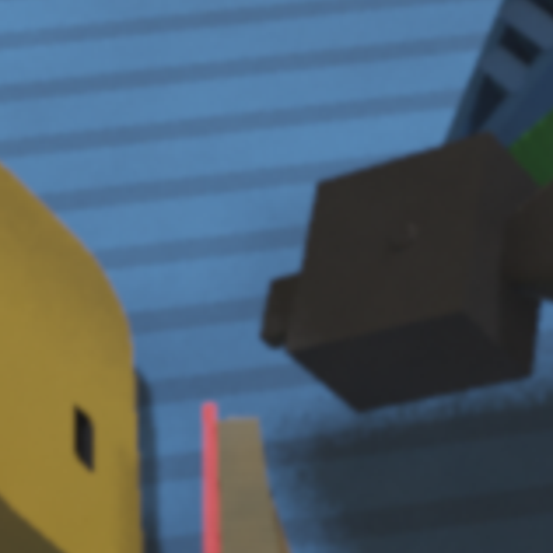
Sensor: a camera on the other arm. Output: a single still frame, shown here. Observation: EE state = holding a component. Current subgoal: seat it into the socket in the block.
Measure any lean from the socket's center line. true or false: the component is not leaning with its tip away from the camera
false
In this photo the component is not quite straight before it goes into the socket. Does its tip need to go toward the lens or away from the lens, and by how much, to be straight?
Toward the lens, 18°
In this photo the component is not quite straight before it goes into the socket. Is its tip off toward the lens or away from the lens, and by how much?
Away from the lens, 18°
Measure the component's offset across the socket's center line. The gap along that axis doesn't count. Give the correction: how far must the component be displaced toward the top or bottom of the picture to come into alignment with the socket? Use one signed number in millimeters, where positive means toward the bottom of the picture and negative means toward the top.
+1.4 mm
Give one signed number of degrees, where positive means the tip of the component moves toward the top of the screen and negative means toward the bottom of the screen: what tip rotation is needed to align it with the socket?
-12
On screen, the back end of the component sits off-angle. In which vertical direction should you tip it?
Up
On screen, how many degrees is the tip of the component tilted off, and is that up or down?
12°, up
